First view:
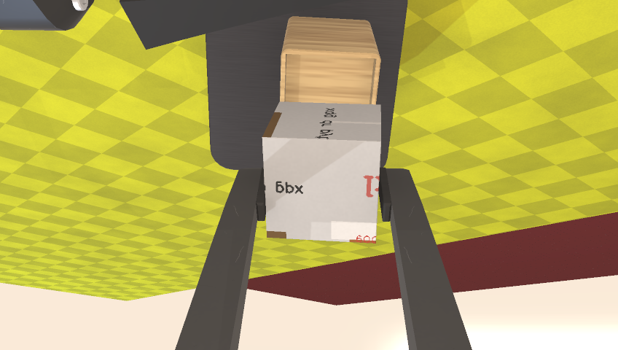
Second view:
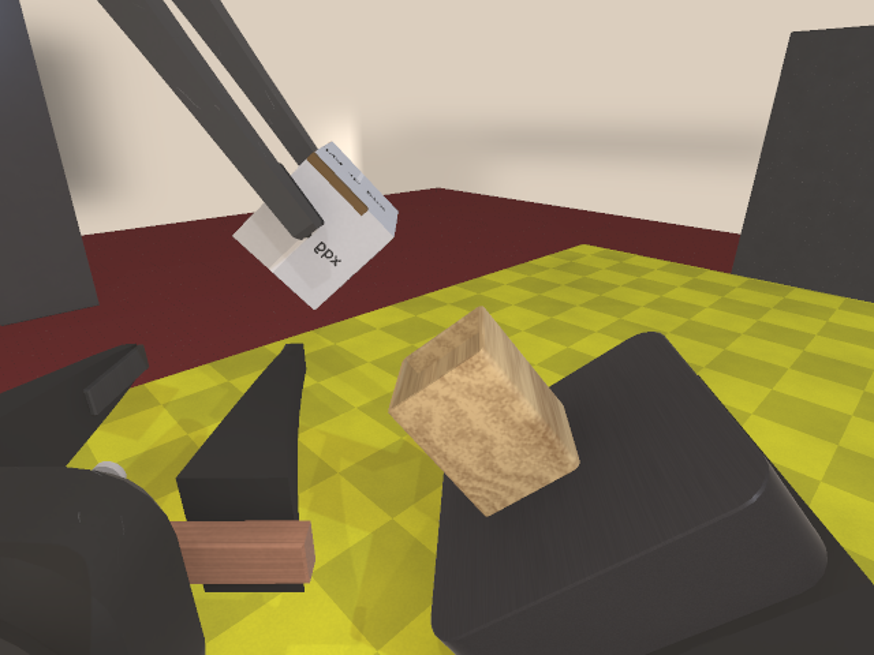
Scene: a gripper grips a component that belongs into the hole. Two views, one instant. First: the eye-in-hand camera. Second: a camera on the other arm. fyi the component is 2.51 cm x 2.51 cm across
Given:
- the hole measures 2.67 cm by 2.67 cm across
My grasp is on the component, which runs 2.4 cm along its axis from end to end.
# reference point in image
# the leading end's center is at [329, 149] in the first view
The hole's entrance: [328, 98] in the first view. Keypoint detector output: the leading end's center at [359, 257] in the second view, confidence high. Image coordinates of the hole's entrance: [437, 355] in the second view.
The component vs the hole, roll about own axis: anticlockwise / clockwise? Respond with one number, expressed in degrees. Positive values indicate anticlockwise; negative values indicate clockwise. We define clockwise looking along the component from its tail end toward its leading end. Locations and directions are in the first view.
+3
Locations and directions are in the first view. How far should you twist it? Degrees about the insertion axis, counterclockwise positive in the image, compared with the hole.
-3
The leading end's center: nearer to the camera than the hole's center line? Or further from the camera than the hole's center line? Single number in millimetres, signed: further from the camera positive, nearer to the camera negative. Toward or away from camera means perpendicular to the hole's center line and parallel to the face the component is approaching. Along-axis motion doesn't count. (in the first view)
+1.2
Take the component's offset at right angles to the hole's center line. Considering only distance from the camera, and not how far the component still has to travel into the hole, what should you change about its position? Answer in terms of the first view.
Move it closer to the camera
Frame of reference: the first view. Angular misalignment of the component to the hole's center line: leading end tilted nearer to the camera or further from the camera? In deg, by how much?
3° further
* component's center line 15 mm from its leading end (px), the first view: [324, 175]
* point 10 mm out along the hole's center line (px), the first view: [328, 111]
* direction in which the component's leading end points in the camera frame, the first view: [0.11, -0.43, 0.89]
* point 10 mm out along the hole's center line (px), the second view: [413, 326]
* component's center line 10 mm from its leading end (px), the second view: [329, 228]
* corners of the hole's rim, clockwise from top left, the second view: [405, 359], [478, 307], [479, 350], [390, 409]
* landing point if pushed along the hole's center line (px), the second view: [441, 352]
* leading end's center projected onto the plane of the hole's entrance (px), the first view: [328, 102]
